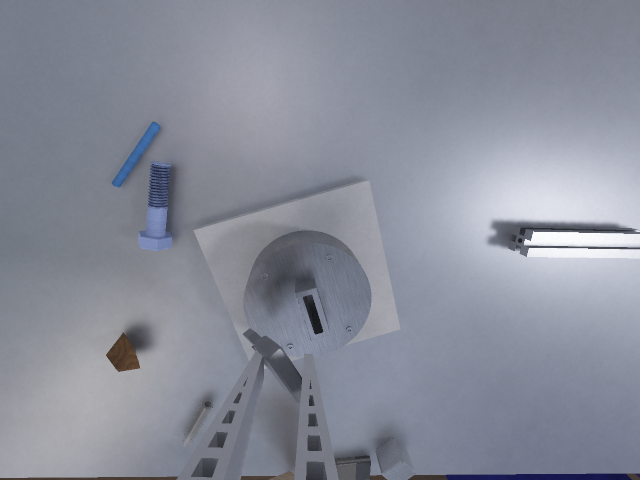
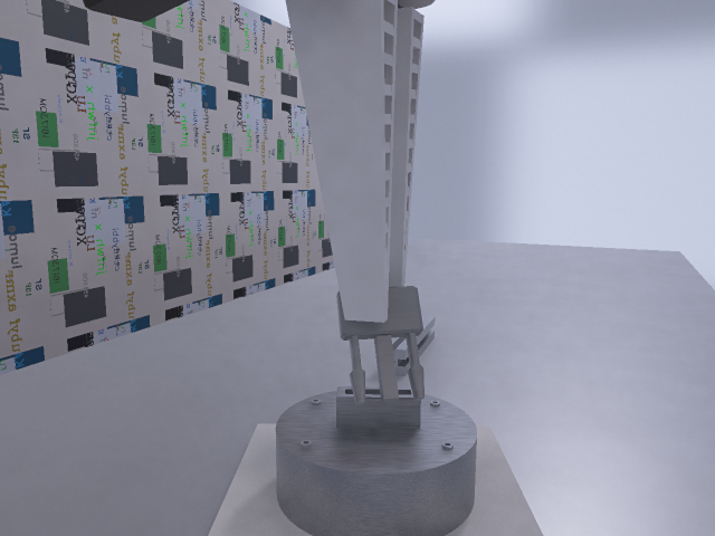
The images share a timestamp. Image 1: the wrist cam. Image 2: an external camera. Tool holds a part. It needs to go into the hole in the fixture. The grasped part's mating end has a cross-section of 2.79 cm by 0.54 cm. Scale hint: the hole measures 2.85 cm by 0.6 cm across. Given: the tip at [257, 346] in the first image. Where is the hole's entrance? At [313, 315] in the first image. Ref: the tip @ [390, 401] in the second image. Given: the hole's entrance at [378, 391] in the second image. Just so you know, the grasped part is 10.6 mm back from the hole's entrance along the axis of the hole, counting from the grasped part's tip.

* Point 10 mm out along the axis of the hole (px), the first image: [314, 324]
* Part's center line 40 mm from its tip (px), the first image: [287, 373]
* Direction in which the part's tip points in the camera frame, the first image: [-0.54, -0.01, 0.84]
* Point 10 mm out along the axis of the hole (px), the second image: [378, 369]
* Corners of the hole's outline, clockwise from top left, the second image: [345, 388], [410, 389], [411, 394], [345, 394]
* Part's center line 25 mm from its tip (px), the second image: [382, 335]
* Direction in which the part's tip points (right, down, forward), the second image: [0.10, 0.93, -0.37]
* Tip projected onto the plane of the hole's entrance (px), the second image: [389, 428]
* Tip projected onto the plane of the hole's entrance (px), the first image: [259, 335]

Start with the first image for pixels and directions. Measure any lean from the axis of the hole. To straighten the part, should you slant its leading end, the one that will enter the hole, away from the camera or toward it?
toward

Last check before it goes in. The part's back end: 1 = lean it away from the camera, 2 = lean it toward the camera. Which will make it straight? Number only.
1

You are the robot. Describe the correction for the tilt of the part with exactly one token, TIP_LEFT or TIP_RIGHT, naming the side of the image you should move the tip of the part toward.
TIP_RIGHT

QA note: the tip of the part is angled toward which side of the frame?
Left

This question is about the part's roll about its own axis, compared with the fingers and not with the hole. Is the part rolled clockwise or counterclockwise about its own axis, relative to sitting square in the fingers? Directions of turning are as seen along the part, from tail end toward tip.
Counterclockwise

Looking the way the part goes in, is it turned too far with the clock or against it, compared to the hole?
Against it

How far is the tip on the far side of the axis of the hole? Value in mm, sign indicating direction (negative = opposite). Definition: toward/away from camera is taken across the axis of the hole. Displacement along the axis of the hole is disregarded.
14.8

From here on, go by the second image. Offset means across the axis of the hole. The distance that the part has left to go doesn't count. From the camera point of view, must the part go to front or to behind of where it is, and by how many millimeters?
To behind, 36.3 mm

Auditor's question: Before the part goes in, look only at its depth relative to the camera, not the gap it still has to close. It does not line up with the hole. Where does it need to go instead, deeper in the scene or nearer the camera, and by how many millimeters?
Deeper in the scene, 36.3 mm

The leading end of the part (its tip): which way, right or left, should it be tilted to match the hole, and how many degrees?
Left, 8°
